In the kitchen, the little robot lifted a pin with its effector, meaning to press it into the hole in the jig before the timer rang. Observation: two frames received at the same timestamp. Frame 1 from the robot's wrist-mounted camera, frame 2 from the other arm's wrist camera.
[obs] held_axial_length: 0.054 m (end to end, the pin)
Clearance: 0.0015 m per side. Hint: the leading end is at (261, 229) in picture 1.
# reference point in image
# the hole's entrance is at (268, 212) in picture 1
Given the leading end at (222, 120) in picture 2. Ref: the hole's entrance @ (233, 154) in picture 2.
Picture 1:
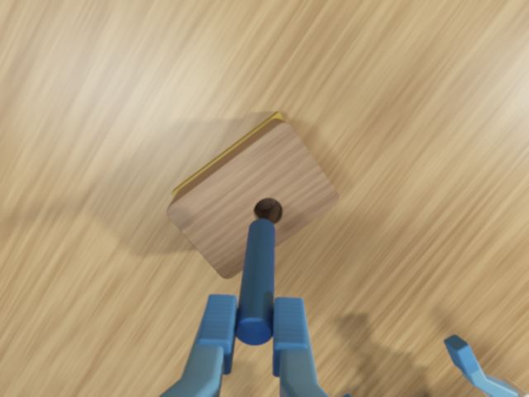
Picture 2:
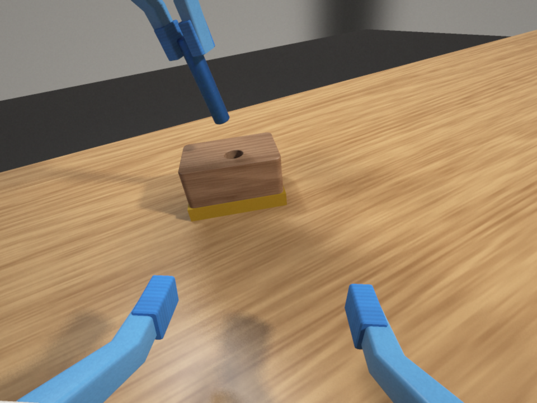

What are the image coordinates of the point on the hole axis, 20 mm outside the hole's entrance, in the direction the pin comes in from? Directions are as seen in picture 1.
(272, 227)
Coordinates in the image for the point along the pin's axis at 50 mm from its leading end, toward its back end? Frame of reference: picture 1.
(254, 323)
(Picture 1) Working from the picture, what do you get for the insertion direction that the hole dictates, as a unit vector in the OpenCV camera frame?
[-0.08, -0.28, 0.96]
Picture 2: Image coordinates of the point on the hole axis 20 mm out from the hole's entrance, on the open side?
(228, 127)
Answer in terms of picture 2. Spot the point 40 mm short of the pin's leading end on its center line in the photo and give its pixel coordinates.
(196, 61)
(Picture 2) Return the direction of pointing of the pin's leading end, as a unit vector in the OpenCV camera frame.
[0.28, 0.69, 0.67]
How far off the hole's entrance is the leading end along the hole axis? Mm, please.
24.5 mm
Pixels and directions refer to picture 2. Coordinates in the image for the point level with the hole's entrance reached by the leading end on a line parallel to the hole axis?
(229, 152)
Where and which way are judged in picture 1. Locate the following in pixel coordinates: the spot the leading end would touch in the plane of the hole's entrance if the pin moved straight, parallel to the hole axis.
(258, 210)
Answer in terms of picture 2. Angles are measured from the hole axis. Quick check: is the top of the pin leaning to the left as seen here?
Yes.
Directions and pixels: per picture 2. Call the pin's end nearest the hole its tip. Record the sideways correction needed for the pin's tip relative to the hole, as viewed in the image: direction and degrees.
Left, 12°
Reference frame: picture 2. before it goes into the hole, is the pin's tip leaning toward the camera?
no
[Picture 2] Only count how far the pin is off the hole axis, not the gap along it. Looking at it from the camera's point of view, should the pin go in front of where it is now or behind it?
front
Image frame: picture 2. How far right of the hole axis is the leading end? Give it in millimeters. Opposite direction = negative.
-3.1
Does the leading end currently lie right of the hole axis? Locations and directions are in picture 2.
No
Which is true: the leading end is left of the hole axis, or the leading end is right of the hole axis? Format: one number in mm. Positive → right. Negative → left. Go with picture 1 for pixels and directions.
-4.3
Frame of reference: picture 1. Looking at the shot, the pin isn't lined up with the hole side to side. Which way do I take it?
Right
